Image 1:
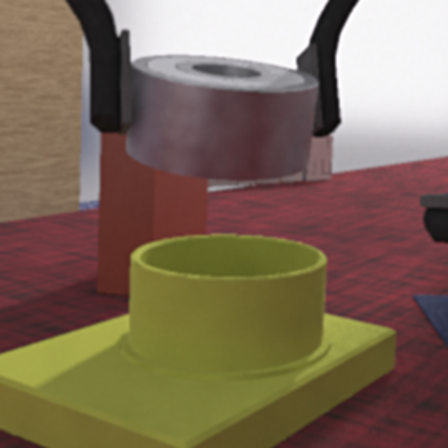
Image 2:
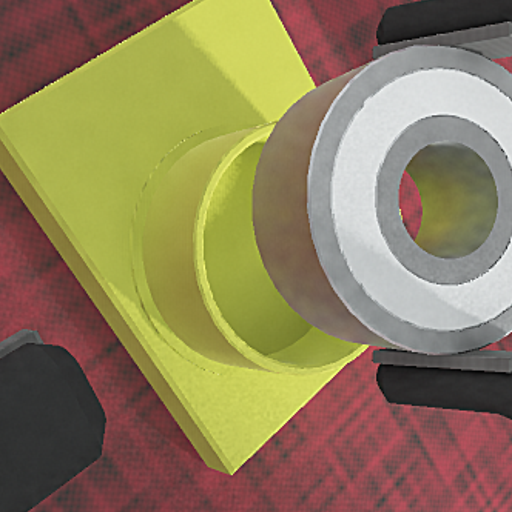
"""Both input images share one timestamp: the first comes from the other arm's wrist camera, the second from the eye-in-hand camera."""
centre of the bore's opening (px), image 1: x=230, y=254
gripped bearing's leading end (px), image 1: x=219, y=152
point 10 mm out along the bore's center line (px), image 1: x=232, y=212
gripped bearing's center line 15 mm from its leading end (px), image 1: x=225, y=87
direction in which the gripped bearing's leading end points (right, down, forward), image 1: [-0.13, 0.96, 0.24]
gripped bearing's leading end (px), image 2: x=378, y=209
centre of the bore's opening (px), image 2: x=309, y=247
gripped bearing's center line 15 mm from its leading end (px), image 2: x=433, y=202
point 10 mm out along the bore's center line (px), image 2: x=344, y=245
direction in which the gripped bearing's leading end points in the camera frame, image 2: [-0.42, 0.00, 0.91]
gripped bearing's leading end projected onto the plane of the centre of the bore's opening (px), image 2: x=287, y=219
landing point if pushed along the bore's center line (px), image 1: x=215, y=259

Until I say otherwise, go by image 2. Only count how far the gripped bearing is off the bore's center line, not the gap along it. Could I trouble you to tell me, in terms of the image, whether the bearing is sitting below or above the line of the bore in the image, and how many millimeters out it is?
Above, 5.2 mm

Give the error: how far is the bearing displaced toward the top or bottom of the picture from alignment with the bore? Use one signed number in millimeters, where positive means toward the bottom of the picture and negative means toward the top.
-5.2 mm

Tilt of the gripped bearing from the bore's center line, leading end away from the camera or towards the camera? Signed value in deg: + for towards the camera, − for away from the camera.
-10.2

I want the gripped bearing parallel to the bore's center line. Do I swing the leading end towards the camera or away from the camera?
towards

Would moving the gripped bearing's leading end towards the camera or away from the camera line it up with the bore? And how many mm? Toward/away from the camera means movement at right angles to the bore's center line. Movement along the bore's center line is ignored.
away, 4.2 mm

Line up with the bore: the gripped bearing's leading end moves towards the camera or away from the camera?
away
